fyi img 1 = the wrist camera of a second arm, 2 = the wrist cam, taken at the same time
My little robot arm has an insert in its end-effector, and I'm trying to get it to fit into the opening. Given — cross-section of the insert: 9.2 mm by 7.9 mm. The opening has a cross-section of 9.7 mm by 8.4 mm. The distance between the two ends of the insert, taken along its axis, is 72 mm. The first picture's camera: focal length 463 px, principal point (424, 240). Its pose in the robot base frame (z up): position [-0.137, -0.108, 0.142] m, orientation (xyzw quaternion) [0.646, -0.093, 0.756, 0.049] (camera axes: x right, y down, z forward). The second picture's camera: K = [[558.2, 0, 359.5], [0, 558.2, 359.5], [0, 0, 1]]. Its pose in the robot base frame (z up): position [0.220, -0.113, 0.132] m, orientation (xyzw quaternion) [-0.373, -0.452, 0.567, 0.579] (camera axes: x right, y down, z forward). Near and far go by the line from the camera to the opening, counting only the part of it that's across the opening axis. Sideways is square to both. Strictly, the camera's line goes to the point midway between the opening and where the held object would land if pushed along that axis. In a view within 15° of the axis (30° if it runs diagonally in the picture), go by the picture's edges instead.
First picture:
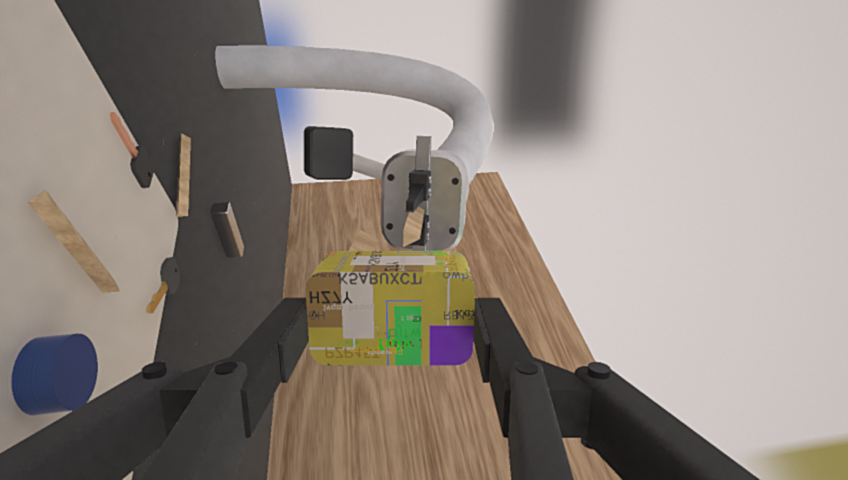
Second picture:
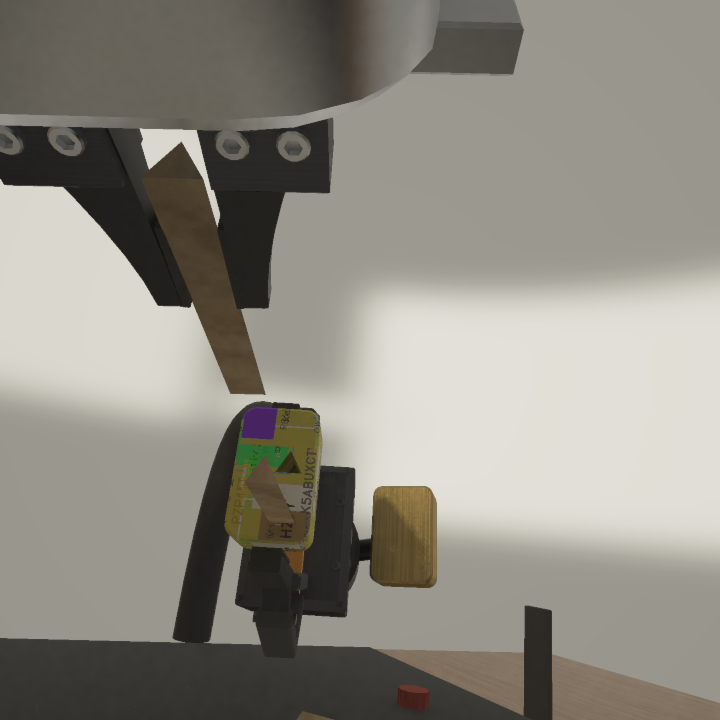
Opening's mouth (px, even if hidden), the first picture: (401, 277)
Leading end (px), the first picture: (408, 238)
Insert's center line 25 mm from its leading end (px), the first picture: (411, 226)
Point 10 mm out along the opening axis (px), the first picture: (402, 268)
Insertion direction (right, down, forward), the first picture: [0.00, 0.25, -0.97]
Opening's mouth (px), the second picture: (289, 465)
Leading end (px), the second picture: (249, 385)
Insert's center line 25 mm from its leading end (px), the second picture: (232, 333)
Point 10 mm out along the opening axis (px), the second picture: (286, 456)
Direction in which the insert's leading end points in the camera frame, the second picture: [-0.02, 0.49, 0.87]
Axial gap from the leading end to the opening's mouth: 68.0 mm
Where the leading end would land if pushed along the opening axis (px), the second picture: (279, 463)
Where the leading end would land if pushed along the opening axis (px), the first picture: (402, 287)
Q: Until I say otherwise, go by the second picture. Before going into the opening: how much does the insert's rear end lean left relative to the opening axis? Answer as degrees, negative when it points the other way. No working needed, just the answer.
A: -1
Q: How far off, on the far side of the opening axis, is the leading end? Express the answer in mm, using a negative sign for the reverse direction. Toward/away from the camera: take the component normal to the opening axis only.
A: 2.0
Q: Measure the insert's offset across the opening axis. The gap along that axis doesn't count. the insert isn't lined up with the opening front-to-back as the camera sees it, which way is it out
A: back, away from the camera
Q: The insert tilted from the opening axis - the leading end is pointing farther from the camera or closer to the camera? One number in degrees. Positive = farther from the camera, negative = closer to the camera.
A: -2
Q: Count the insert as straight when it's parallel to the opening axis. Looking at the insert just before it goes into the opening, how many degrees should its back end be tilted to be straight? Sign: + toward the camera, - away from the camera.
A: +2°
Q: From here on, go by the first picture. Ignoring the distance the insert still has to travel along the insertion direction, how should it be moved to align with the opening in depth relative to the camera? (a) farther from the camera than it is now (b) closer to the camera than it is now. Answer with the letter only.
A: b
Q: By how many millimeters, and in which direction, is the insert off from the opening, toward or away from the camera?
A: 3.6 mm away from the camera
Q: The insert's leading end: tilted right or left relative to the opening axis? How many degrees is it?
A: 2° left
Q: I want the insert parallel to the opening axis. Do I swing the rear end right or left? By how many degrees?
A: 2° left
